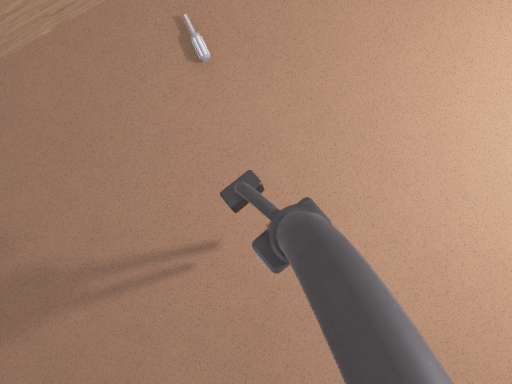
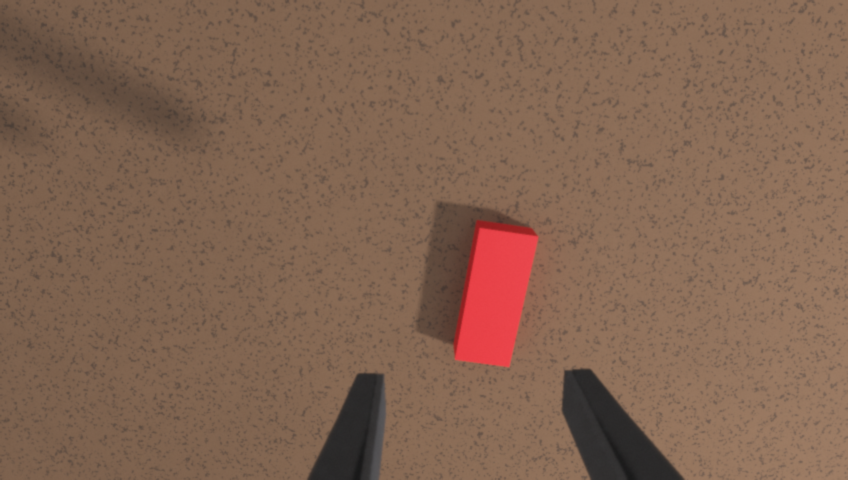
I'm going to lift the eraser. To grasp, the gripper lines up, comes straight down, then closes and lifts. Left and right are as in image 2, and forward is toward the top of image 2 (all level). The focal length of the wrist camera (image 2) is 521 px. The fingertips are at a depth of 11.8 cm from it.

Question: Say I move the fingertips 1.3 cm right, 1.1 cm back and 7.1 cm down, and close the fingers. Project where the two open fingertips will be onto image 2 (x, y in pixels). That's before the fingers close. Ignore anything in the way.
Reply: (435, 308) and (545, 306)

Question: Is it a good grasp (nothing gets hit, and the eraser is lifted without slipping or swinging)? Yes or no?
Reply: Yes
